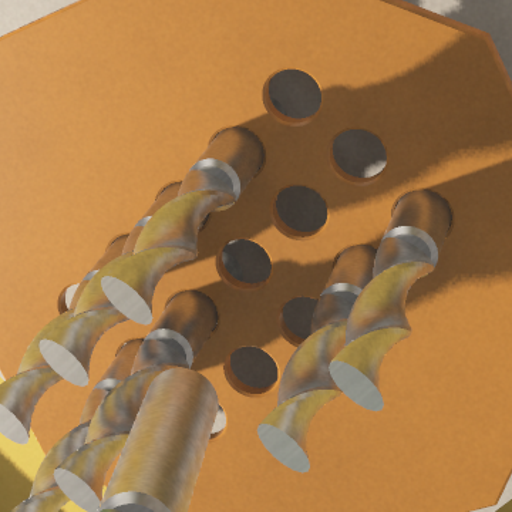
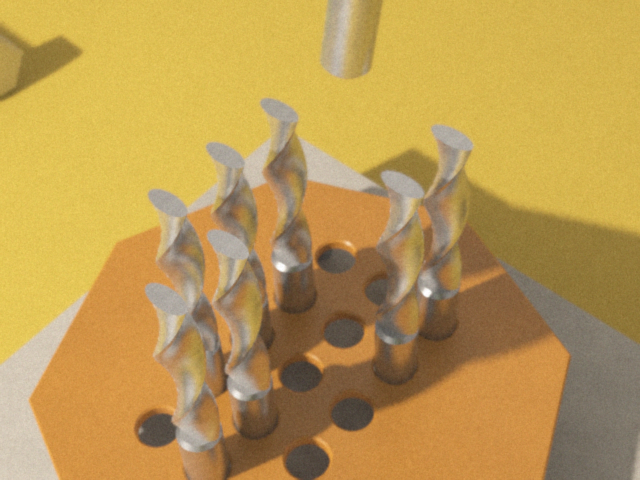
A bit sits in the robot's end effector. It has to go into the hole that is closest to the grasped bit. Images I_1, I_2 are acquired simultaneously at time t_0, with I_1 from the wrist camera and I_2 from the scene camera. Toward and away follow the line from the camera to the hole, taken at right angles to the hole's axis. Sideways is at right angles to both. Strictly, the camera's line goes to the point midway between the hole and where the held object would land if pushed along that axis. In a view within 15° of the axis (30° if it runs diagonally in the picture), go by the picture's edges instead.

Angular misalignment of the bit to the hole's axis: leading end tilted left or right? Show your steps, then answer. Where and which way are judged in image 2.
Leading end at [345, 65]
10 mm back along its center line: [354, 6]
If it were straight, that would be at [344, 10]
The difference has a component of 10.4 px right
At about 7.44 px/mm, that's 10.4 / 7.44 = 1.4 mm
Its rear end leans asin(1.4 / 10) = 8° that way, so its leading end points left
Final answer: left

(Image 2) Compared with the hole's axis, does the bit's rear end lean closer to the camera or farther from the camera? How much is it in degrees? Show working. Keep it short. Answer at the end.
Leading end at [345, 65]
10 mm back along its center line: [354, 6]
If it were straight, that would be at [344, 10]
The difference has a component of 4.8 px farther from the camera
At about 4.87 px/mm, that's 4.8 / 4.87 = 1.0 mm
Its rear end leans asin(1.0 / 10) = 6° that way, so its leading end points closer to the camera
Final answer: farther, 6°

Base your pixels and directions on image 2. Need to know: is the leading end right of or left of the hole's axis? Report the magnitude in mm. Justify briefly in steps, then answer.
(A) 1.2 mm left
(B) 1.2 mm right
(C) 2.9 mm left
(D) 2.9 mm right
Leading end at [345, 65], hole at [344, 329]
Gap along the axis ≈ 61.5 mm
Pushed straight in, it lands at [350, 312]
Its miss has a component of 6.5 px right
Scale that way ≈ 5.42 px/mm
Offset = 6.5 / 5.42 = 1.2 mm
Final answer: B

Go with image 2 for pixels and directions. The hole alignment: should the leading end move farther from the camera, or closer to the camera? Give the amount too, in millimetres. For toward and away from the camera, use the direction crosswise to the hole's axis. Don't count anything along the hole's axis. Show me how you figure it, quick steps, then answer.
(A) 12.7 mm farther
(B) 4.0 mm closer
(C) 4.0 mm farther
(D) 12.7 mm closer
Image 2: leading end at [345, 65], hole at [344, 329]
Image 1: leading end at [183, 398], hole at [299, 212]
Let g be the gap along the axis, d the offset away from image 2's camera, and s the offset to the right in image 2
s ≈ 1.2 mm
In image 2 it looks 37.1 mm out along the axis: 0.55 g + 0.83 d = 37.1
In image 1 it looks 22.7 mm out along the axis: 0.43 g - 0.81 d - 0.41 s = 22.7
Solving: g = 61.4 mm, d = 4.0 mm
Final answer: B
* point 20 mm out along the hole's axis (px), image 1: [265, 269]
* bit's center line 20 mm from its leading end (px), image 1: [152, 486]
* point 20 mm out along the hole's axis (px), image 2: [342, 263]
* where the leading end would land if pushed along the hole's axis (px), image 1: [308, 188]

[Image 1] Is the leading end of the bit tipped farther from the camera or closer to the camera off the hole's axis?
farther

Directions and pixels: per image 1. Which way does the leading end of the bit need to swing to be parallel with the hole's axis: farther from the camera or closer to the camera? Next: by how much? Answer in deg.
closer, 9°
